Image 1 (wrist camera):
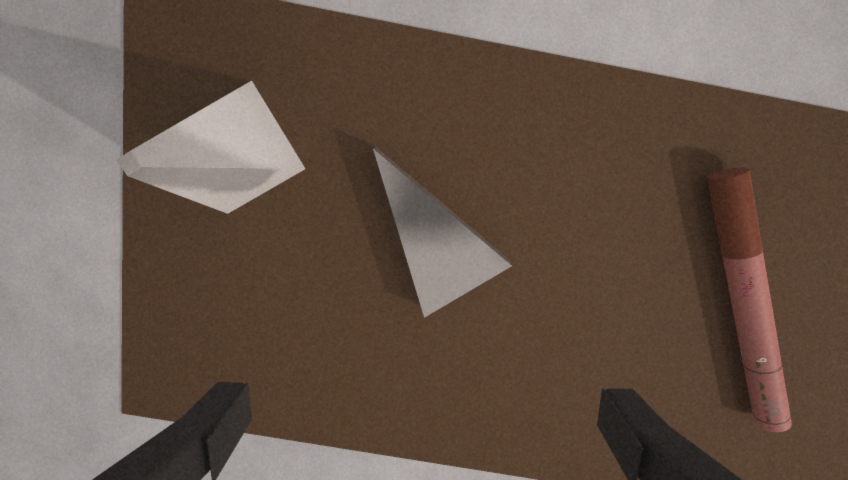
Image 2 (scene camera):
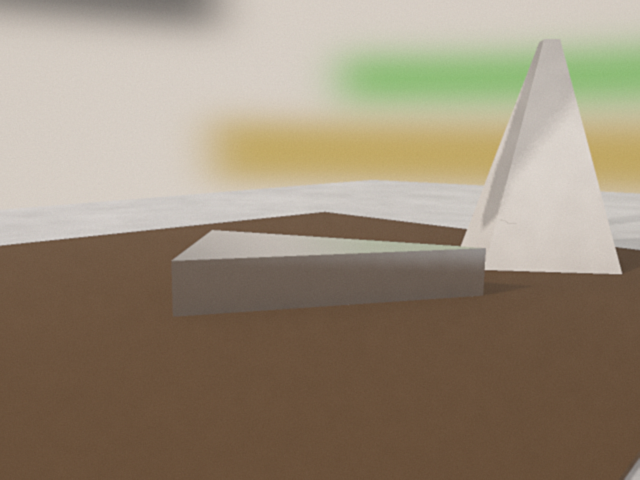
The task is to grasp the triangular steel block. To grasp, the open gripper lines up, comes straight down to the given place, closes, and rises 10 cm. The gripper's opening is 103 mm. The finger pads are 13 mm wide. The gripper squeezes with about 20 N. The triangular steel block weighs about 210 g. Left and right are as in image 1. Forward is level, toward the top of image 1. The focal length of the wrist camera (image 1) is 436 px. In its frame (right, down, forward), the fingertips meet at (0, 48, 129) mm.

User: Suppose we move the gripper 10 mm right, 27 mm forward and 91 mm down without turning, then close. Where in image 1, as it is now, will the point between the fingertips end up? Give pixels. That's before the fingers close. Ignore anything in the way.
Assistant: (446, 238)

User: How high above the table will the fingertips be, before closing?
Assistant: 8 mm

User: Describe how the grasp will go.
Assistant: It's held firmly, and lifts cleanly.

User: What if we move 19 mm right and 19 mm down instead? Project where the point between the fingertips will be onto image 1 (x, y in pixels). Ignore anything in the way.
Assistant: (479, 369)

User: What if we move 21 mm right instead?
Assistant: (494, 404)

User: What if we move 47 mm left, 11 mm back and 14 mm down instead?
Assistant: (283, 406)

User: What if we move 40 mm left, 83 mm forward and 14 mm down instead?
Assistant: (281, 111)

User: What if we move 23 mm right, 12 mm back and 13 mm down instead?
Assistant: (493, 411)

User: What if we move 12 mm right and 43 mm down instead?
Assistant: (455, 335)

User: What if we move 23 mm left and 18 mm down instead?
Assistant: (356, 371)

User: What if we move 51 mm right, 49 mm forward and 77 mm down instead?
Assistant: (541, 198)
